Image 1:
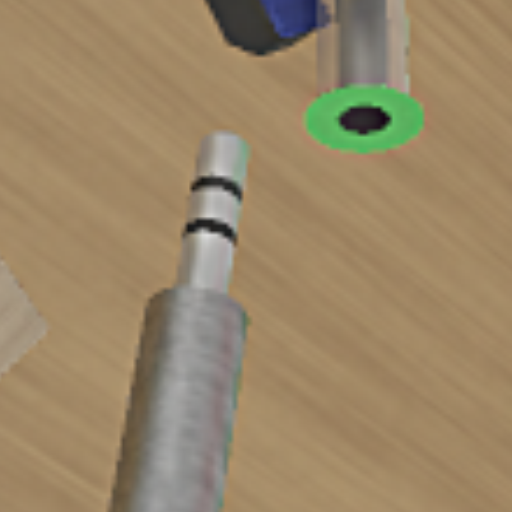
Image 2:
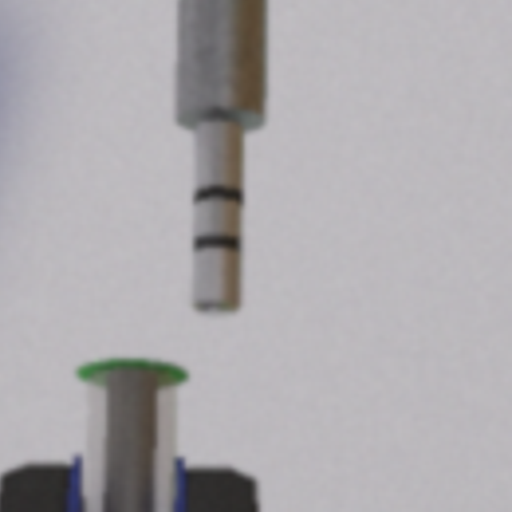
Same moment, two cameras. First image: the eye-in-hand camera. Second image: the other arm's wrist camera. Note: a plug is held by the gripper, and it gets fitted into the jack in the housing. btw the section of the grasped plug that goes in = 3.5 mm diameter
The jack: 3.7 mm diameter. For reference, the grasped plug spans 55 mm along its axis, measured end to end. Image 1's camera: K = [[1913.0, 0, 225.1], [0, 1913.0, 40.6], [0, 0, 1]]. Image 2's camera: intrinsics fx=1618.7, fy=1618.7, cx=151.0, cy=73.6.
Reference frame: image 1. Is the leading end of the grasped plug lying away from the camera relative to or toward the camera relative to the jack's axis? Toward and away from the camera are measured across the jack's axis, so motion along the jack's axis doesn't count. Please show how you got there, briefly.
Image 1: tip at [225, 141], jack at [364, 119]
Image 2: tip at [216, 313], jack at [132, 375]
Let g be the gap along the axis, d the offset away from image 1's camera, and s the offset to the right in image 1
s ≈ -9.6 mm
In image 1 it looks 1.3 mm out along the axis: 0.83 g + 0.55 d + 0.02 s = 1.3
In image 2 it looks 4.4 mm out along the axis: 0.96 g - 0.17 d - 0.2 s = 4.4
Solving: g = 2.4 mm, d = -0.9 mm
Answer: Toward
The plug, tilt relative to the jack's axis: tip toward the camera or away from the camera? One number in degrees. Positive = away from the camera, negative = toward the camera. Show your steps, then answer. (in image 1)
Tip at [225, 141]
20 mm back along its center line: [183, 397]
If it were straight, that would be at [217, 409]
The difference has a component of 10.1 px toward the camera
At about 7.03 px/mm, that's 10.1 / 7.03 = 1.4 mm
Its tail end leans asin(1.4 / 20) = 4° that way, so its tip points away from the camera
Answer: 4
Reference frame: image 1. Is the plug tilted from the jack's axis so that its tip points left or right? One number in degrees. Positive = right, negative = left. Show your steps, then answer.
Tip at [225, 141]
20 mm back along its center line: [183, 397]
If it were straight, that would be at [217, 409]
The difference has a component of 33.0 px left
At about 16.03 px/mm, that's 33.0 / 16.03 = 2.1 mm
Its tail end leans asin(2.1 / 20) = 6° that way, so its tip points right
Answer: 6
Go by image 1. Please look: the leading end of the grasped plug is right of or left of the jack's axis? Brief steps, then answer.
Tip at [225, 141], jack at [364, 119]
Gap along the axis ≈ 2.4 mm
Pushed straight in, it lands at [225, 113]
Its miss has a component of 138.3 px left
Scale that way ≈ 14.39 px/mm
Offset = 138.3 / 14.39 = 9.6 mm
Answer: Left
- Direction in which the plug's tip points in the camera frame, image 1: [0.13, -0.76, 0.64]
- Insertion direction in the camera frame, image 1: [0.02, -0.81, 0.59]
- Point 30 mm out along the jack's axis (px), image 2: [142, 14]
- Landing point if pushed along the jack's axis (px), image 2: [216, 346]
